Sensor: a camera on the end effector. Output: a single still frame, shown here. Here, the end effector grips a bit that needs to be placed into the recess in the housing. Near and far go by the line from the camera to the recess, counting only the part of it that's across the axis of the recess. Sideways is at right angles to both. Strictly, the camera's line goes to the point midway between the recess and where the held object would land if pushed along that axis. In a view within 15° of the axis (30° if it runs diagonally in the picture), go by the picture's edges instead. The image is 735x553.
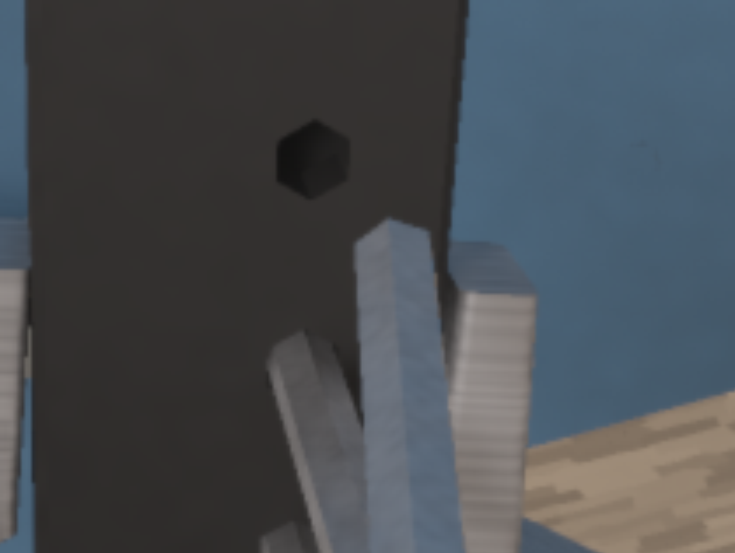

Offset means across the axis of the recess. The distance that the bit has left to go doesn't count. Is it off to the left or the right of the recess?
right
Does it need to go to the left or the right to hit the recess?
left
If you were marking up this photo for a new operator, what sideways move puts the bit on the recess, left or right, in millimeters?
Left, 2 mm
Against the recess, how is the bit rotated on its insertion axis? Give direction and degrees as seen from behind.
Anticlockwise 13°
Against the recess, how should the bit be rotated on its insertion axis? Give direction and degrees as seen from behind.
Clockwise 13°
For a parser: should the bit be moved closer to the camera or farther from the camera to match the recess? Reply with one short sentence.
It should be moved farther from the camera.
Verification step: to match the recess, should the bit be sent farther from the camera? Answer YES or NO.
YES
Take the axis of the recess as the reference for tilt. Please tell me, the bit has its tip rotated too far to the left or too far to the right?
Too far to the right.
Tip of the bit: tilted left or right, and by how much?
Right by 9°
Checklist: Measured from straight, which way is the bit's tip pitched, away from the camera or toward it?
The tip is pitched 2° toward the camera.
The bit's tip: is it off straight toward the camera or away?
Toward, by 2°.
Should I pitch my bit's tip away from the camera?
Yes.
